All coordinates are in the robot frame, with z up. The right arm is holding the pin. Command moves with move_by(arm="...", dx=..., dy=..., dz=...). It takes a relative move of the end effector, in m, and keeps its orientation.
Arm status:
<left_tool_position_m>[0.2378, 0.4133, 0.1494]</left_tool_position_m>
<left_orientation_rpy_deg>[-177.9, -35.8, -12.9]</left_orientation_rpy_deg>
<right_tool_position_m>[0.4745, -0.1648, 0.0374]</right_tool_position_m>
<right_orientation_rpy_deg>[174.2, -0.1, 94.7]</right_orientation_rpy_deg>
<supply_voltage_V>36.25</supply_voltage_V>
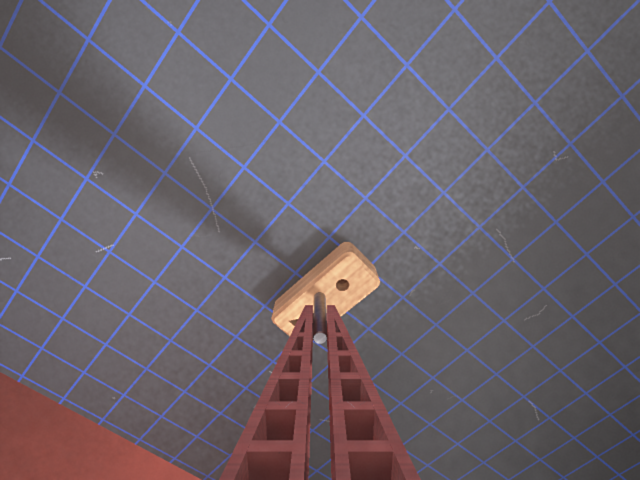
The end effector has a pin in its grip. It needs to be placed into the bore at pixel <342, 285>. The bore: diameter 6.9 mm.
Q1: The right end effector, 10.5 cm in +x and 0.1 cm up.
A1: move_by(arm="right", dx=0.1050, dy=0.0000, dz=0.0010)
